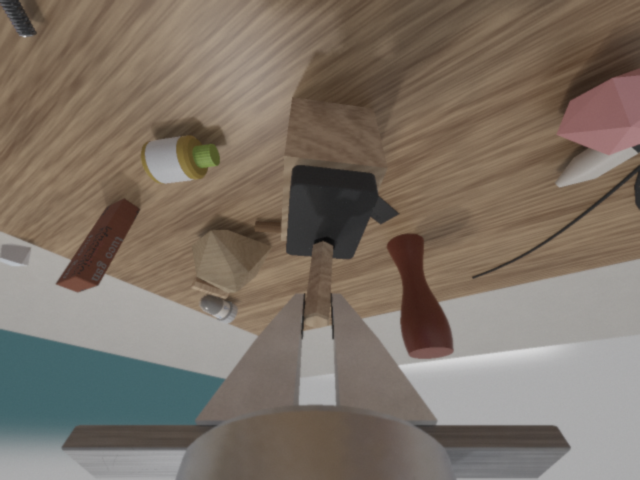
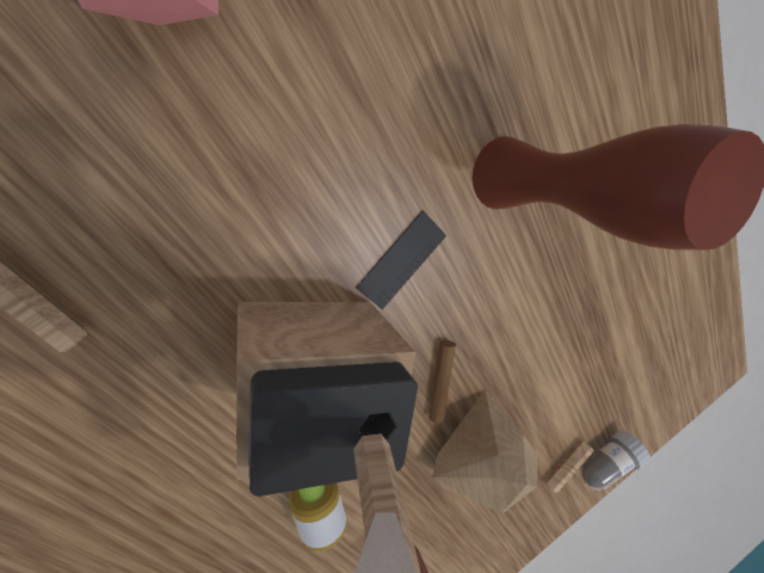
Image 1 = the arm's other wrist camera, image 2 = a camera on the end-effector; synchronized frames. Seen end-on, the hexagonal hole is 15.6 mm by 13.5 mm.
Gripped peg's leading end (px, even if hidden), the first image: (323, 248)
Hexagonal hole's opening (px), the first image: (324, 244)
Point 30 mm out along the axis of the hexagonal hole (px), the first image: (325, 288)
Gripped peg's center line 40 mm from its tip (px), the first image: (317, 306)
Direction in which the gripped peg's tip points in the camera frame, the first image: [0.07, -0.68, 0.73]
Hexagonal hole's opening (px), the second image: (377, 429)
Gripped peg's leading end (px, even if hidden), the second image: (371, 444)
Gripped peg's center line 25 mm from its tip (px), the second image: (382, 505)
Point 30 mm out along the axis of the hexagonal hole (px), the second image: (408, 488)
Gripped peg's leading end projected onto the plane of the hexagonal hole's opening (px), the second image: (366, 434)
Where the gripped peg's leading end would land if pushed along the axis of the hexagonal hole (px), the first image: (323, 240)

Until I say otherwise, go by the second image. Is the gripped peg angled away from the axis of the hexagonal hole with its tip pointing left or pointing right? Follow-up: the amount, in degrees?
Right, 11 degrees

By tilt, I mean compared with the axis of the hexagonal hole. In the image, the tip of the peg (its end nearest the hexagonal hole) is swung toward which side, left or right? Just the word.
right

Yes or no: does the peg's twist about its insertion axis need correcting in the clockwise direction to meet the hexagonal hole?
Yes

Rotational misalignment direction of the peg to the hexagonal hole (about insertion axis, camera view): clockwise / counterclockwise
counterclockwise

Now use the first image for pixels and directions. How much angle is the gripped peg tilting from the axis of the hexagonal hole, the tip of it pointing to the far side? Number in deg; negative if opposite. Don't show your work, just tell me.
10

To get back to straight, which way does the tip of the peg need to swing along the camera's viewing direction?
Toward the camera
